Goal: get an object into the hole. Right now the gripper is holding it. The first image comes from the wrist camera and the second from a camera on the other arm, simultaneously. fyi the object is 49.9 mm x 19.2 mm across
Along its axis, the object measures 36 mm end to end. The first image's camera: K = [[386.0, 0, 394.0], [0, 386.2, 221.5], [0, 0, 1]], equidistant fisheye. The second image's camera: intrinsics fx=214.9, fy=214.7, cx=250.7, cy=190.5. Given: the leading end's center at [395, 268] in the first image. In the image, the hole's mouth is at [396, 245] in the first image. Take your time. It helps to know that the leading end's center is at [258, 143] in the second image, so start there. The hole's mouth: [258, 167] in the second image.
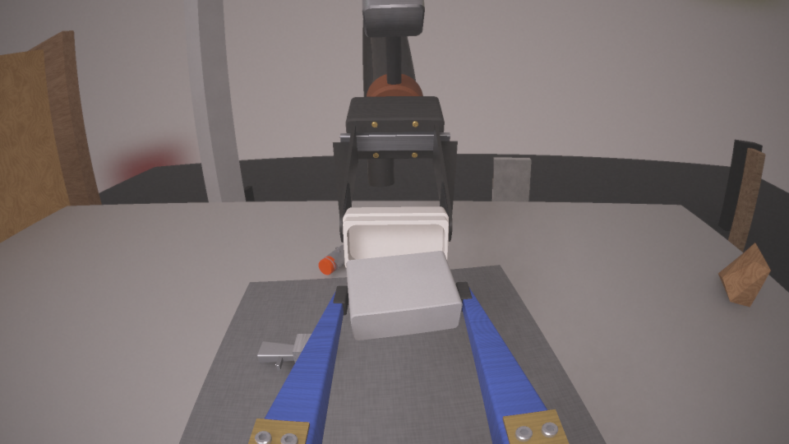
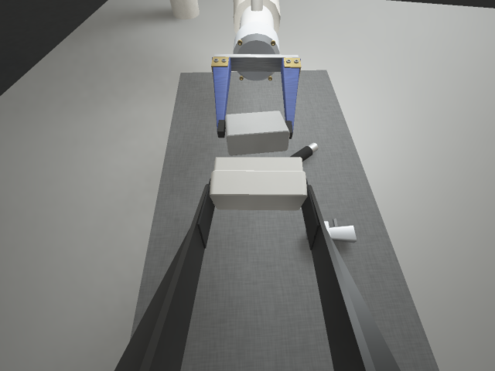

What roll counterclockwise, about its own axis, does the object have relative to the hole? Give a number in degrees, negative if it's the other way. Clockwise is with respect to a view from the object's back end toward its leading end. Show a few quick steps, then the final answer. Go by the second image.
Across its leading end, its midline runs from [228, 146] to [288, 141]
Matched to the hole, that would run from [228, 147] to [288, 140]
So it's rolled about 1° counterclockwise
Answer: 1

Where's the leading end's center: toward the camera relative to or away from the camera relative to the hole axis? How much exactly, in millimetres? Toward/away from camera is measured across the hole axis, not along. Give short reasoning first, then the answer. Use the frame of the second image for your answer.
The second image: leading end at [258, 143], hole at [258, 167]
The first image: leading end at [395, 268], hole at [396, 245]
Let g be the gap along the axis, d the offset away from the second image's camera, and s the offset to the right in the second image
s ≈ 0.2 mm
In the second image it looks 18.5 mm out along the axis: 0.88 g - 0.48 d = 18.5
In the first image it looks 11.8 mm out along the axis: 0.32 g + 0.95 d = 11.8
Solving: g = 23.5 mm, d = 4.5 mm
Answer: 4.5 mm away

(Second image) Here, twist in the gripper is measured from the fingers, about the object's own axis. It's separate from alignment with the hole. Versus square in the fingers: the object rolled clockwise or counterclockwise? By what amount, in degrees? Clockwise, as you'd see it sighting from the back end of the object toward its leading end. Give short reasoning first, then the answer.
Across its leading end, its midline runs from [228, 146] to [288, 141]
Square in the fingers, that would run from [227, 145] to [288, 142]
So it's rolled about 2° clockwise
Answer: 2 degrees clockwise

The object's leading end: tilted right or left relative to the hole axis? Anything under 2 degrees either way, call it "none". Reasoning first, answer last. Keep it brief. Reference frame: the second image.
Leading end at [258, 143]
30 mm back along its center line: [253, 125]
If it were straight, that would be at [258, 114]
The difference has a component of 4.9 px left
At about 1.14 px/mm, that's 4.9 / 1.14 = 4.3 mm
Its back end leans asin(4.3 / 30) = 8° that way, so its leading end points right
Answer: Right

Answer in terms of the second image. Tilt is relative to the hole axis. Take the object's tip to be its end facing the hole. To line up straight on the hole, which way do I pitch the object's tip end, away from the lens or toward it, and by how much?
Away from the lens, 22°

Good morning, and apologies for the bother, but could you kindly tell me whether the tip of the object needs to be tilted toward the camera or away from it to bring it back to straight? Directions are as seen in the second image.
Away

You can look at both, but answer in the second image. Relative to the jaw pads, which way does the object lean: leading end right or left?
Right

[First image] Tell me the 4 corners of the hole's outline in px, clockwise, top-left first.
[346, 225], [445, 224], [443, 265], [348, 265]

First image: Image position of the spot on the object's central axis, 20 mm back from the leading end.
[402, 297]

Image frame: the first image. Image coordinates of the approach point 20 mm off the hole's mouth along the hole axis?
[396, 257]

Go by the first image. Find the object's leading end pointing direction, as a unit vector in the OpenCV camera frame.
[-0.14, -0.60, 0.79]

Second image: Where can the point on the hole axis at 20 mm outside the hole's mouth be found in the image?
[258, 144]

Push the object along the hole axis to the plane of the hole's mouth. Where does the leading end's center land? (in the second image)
[258, 170]

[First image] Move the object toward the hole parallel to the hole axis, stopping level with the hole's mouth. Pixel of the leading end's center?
[395, 252]

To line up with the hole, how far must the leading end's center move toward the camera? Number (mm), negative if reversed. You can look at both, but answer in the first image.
4.4

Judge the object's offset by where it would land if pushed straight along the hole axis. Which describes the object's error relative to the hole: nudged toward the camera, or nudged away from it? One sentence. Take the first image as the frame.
It's nudged away from the camera.
